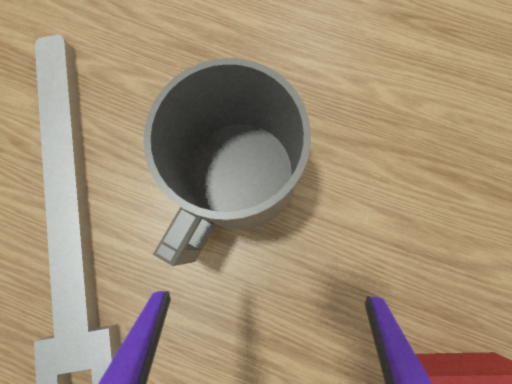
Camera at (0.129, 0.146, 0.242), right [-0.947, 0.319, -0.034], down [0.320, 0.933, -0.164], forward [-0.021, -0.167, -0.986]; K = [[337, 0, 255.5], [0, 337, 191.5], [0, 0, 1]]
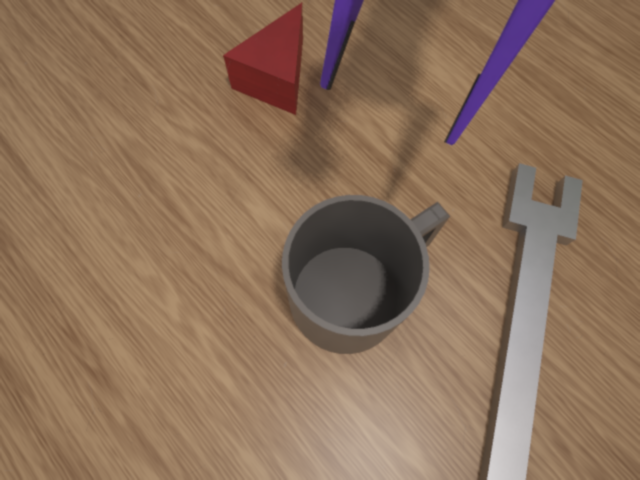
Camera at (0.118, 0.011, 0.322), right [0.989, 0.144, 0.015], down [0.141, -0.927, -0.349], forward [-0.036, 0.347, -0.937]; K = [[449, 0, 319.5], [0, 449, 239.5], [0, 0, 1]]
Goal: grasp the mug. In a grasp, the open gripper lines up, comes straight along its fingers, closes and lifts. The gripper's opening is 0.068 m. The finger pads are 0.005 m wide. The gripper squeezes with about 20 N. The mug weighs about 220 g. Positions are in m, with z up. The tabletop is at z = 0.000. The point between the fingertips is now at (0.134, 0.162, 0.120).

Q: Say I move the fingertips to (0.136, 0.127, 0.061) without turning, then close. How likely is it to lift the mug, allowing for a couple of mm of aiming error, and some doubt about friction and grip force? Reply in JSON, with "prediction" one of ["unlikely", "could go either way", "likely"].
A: {"prediction": "unlikely"}

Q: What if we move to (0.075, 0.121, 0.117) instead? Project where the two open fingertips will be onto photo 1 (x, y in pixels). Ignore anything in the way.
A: (290, 138) and (471, 139)

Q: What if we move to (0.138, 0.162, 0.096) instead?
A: (177, 290) and (340, 294)
